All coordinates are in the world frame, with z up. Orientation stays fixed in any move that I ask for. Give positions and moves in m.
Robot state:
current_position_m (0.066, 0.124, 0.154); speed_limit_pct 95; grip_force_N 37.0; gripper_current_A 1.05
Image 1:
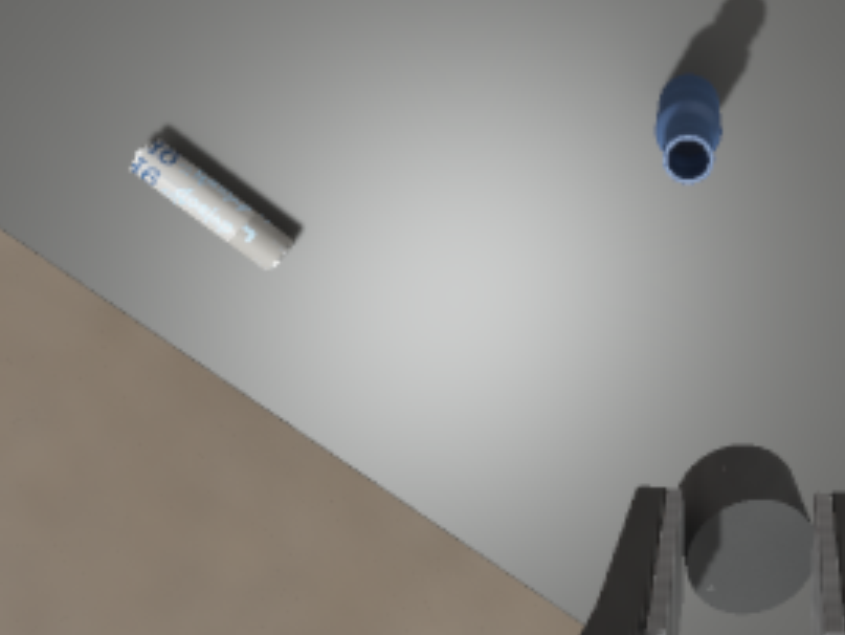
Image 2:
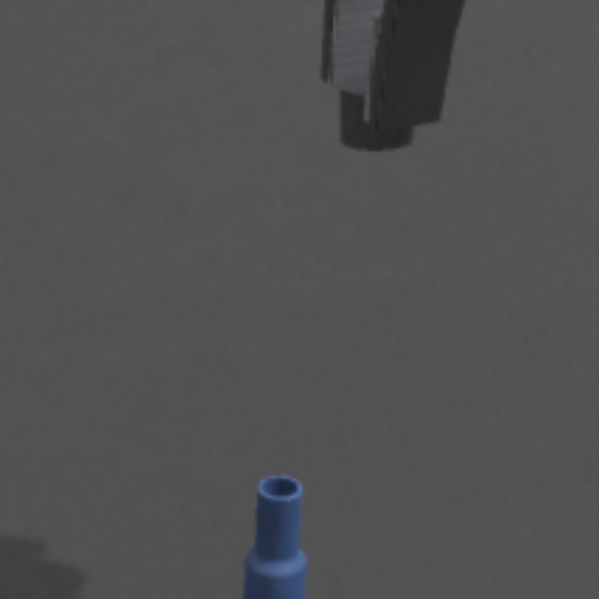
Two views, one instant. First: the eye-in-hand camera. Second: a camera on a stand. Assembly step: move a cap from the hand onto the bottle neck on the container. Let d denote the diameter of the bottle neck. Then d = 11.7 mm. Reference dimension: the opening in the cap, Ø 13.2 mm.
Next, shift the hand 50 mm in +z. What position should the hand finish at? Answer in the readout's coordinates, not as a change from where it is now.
(0.066, 0.124, 0.204)
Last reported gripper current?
1.05 A
